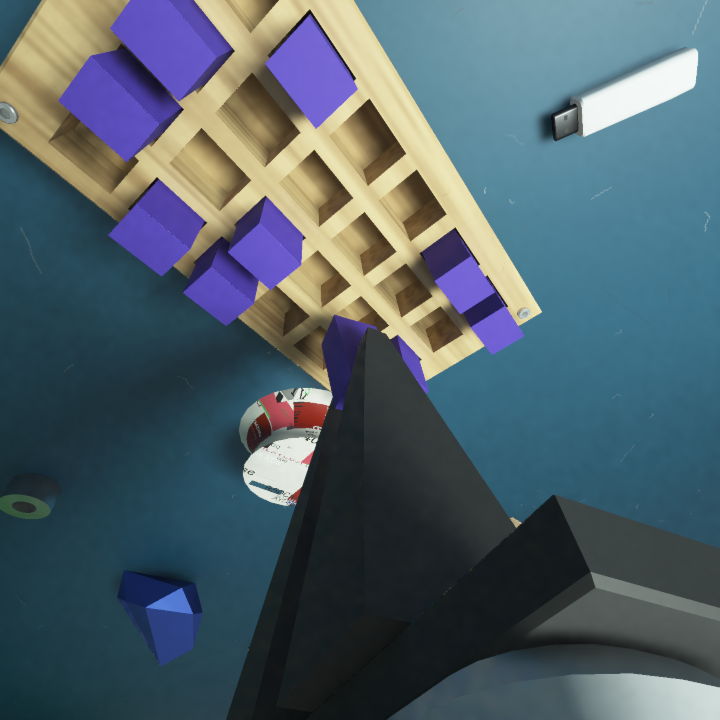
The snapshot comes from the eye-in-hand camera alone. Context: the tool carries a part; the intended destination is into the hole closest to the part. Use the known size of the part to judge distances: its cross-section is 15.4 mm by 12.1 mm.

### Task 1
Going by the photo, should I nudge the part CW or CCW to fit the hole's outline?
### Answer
Nudge it 27° CW.
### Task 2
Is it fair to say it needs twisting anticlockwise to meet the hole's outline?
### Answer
No
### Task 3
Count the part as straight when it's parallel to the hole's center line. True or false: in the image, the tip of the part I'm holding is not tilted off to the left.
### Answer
False
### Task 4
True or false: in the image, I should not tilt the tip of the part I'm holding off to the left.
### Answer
True
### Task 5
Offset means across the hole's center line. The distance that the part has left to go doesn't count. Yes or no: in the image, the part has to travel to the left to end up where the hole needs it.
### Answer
No
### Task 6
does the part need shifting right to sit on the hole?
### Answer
yes
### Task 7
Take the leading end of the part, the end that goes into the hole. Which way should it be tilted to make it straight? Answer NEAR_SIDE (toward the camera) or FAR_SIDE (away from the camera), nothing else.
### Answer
NEAR_SIDE
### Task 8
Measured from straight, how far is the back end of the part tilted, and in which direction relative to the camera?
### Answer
4°, toward the camera
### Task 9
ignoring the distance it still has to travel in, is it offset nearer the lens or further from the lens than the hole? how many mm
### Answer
nearer the lens, 1.2 mm
